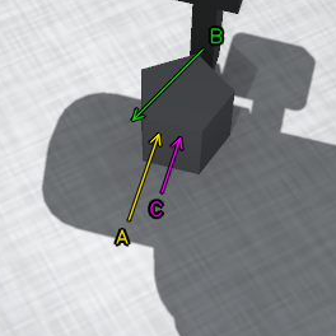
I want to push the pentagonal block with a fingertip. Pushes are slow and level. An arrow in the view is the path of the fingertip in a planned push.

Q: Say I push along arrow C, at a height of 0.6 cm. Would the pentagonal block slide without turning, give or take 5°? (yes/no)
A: yes
